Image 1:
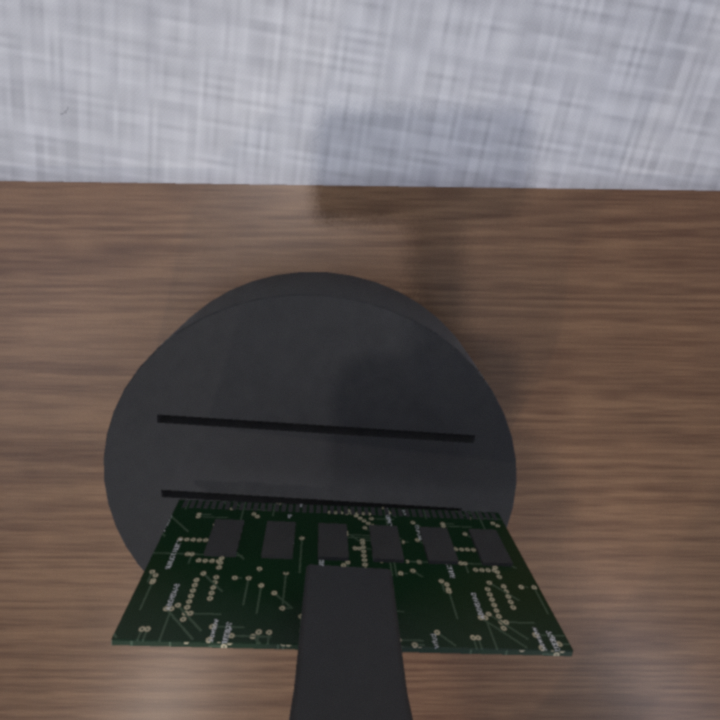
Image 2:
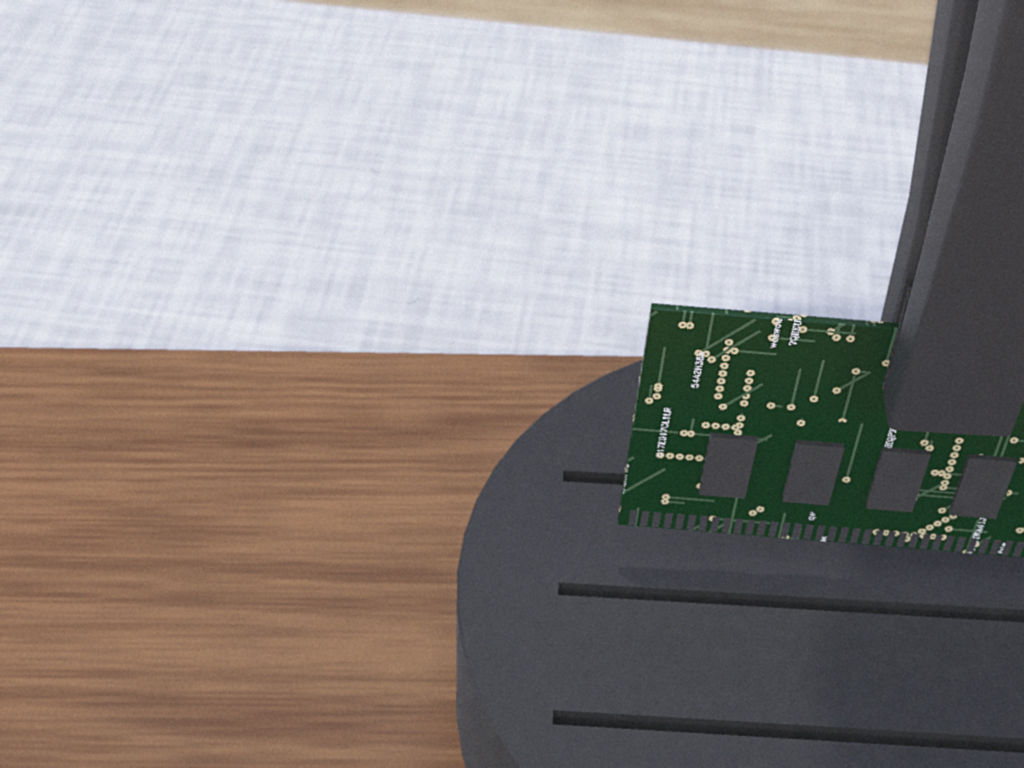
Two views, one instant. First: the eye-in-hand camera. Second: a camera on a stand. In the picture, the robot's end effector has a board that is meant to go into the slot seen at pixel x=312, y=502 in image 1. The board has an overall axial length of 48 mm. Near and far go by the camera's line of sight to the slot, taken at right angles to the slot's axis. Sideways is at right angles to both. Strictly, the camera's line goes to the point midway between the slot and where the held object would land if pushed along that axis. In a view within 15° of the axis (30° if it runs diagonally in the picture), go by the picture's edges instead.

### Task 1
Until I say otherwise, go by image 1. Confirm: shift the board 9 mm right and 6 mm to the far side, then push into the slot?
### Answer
No. That move goes the wrong way. Tilt the board's tail end 3° to the far side, pivoting on its leading end. Move the board 9 mm left and 6 mm to the far side. Then slide it straight in.
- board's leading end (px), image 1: (341, 508)
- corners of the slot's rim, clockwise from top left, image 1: (165, 489), (458, 507), (456, 515), (165, 497)
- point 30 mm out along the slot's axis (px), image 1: (305, 574)
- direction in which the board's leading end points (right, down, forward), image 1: [-0.04, -0.28, 0.96]
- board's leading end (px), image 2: (891, 544)
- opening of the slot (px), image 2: (833, 604)
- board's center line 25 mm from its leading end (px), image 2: (925, 439)
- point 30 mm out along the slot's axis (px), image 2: (864, 489)
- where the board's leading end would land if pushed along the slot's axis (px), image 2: (881, 580)
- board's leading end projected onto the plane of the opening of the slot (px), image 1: (341, 488)
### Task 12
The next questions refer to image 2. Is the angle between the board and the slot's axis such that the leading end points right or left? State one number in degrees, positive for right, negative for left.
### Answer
-1
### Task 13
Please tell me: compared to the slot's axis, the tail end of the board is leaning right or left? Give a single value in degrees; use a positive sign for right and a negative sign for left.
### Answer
1
